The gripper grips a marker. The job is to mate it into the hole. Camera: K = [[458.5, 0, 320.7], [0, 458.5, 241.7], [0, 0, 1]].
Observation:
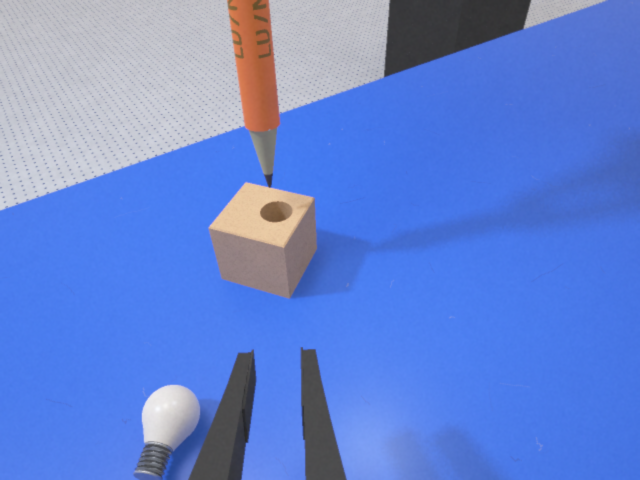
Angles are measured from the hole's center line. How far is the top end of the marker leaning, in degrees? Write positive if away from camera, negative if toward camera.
+7°
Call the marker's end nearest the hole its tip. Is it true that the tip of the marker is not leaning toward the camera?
No
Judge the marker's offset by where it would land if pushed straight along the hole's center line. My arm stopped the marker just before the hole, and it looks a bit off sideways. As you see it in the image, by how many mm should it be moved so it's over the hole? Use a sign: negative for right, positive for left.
-2 mm
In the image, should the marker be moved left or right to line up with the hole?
Right
